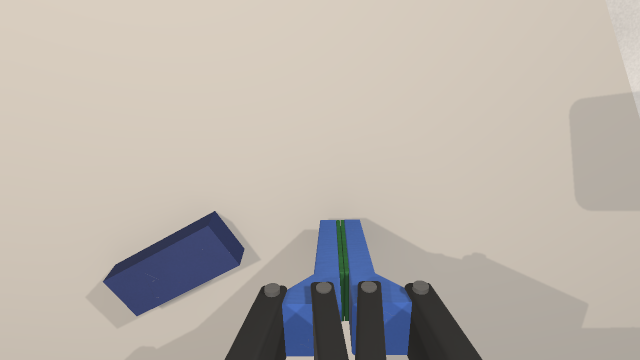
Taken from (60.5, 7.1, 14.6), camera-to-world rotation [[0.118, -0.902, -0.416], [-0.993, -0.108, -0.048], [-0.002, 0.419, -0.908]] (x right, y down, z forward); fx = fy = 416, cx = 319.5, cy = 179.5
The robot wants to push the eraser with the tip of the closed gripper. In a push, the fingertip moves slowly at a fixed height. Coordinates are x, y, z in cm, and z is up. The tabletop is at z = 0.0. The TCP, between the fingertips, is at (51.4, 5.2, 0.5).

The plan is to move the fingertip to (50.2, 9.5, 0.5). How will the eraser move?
It slides along with almost no turn.

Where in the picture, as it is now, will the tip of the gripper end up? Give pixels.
(232, 256)

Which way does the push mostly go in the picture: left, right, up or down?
left

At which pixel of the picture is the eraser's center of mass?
(175, 264)

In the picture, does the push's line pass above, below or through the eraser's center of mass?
Through it

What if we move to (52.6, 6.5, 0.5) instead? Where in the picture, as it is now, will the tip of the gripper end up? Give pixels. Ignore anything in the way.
(312, 213)

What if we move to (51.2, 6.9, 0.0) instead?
(298, 236)
